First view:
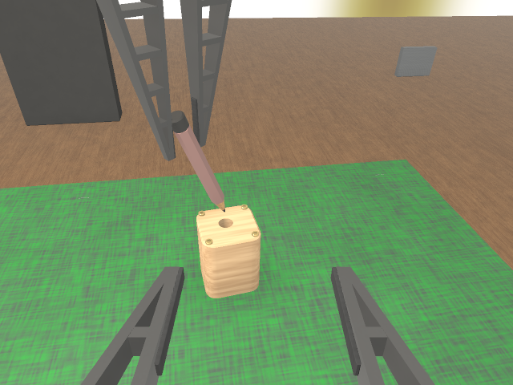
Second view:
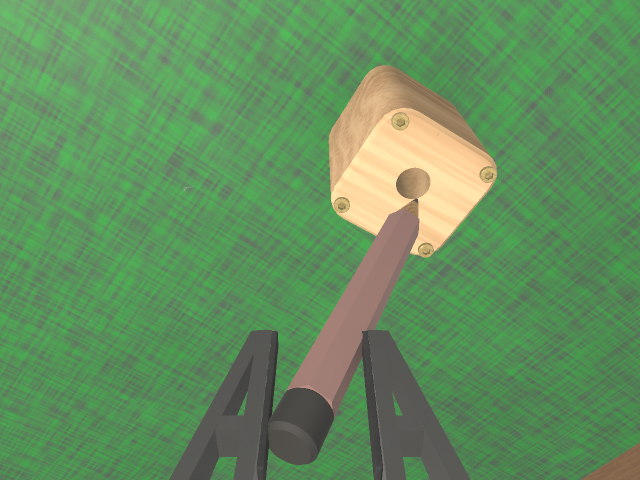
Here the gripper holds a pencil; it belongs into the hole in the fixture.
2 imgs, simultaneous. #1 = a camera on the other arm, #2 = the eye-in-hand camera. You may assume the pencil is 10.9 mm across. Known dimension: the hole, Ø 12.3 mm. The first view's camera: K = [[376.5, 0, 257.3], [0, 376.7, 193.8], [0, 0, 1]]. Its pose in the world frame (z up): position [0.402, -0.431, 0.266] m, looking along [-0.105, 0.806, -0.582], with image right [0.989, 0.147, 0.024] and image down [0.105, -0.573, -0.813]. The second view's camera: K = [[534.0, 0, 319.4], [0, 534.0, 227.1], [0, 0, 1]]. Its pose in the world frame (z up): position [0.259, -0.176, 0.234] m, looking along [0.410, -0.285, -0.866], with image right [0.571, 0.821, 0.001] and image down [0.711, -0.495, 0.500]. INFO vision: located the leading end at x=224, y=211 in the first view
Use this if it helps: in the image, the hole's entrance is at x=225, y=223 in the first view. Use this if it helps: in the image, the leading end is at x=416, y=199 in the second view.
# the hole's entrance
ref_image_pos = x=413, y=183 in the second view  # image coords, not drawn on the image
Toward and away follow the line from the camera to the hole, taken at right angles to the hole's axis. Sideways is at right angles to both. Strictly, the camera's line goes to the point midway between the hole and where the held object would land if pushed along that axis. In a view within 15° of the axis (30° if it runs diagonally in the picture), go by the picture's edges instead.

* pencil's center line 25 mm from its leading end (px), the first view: x=215, y=193
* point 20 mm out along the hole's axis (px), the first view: x=225, y=203
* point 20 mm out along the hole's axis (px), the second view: x=422, y=210
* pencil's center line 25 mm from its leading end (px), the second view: x=397, y=235
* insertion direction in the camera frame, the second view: [0.00, -0.50, 0.87]
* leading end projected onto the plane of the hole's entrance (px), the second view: x=411, y=183
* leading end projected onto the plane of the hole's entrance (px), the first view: x=225, y=223
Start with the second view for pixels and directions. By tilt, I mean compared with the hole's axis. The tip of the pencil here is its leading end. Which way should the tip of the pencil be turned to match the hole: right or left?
Left
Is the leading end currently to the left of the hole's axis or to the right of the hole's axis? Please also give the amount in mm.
0.8 mm left
